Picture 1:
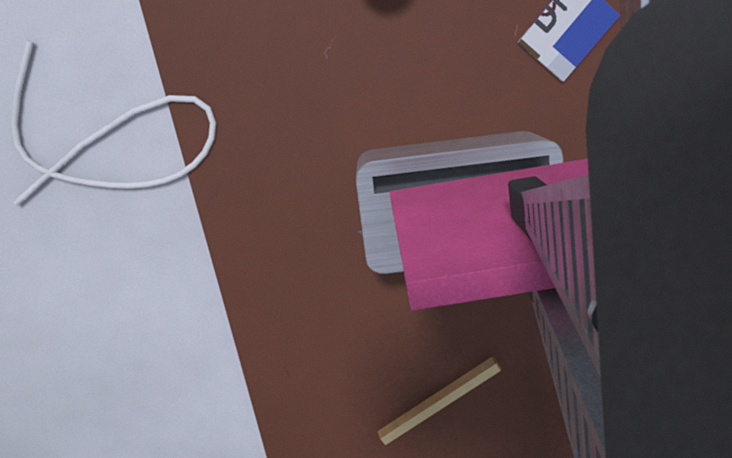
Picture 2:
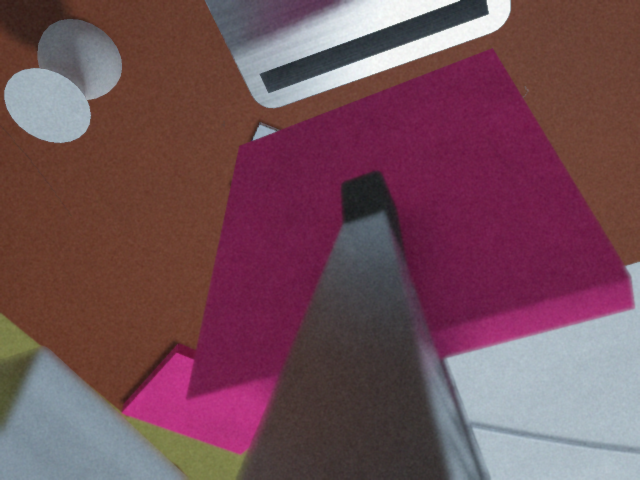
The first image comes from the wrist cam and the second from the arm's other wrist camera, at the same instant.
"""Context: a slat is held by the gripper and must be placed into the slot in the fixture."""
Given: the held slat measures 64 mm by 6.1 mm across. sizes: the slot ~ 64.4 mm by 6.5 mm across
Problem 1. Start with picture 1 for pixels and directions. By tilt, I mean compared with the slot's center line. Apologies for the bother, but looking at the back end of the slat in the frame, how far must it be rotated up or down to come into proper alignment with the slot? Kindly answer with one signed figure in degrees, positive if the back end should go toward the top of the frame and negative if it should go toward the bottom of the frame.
+2°
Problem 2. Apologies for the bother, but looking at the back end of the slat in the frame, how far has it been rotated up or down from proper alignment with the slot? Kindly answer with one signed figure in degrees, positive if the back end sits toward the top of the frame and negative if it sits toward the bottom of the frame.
-2°
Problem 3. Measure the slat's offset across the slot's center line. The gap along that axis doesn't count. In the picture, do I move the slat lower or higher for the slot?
Move it lower in the picture.
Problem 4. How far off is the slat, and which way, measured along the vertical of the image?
2 mm toward the top
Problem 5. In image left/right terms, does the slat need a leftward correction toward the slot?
Yes
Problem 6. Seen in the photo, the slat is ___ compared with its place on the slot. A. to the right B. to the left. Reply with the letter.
A
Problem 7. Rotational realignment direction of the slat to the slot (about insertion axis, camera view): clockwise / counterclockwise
clockwise
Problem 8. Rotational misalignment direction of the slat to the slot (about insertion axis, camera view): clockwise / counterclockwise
counterclockwise
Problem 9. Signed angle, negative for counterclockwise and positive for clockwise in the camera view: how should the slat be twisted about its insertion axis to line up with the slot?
3°
